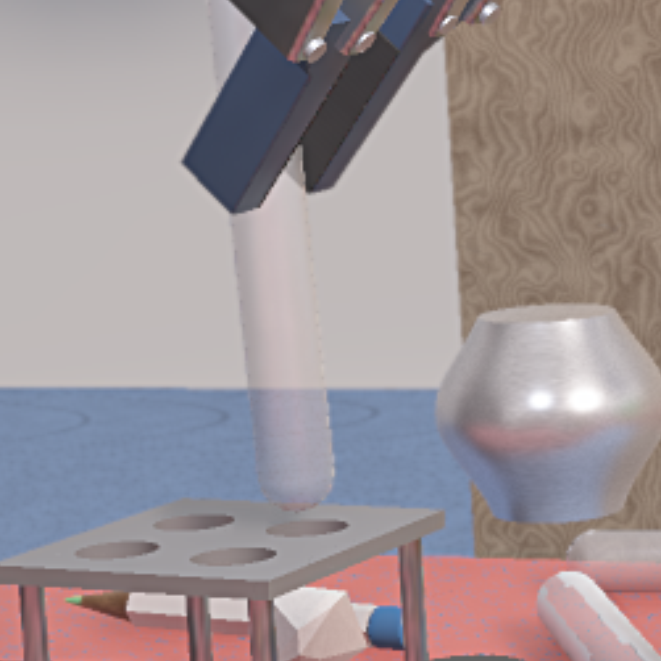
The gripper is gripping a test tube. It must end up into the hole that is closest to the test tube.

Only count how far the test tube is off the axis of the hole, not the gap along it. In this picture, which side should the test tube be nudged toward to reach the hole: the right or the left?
It should be nudged toward the right.
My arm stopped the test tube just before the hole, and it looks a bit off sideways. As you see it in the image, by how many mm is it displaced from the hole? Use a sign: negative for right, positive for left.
+1.2 mm
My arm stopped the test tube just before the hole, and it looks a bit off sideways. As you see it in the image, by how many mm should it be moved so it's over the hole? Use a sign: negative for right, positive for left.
-1.2 mm
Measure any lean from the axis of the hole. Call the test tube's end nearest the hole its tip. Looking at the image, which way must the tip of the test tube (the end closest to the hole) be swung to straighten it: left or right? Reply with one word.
left
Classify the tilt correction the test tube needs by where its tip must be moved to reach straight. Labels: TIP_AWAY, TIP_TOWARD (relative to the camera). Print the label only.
TIP_TOWARD
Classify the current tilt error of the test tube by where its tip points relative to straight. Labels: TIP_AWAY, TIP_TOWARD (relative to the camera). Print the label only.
TIP_AWAY
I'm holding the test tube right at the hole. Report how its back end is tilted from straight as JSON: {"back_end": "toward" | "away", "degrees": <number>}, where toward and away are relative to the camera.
{"back_end": "toward", "degrees": 3}
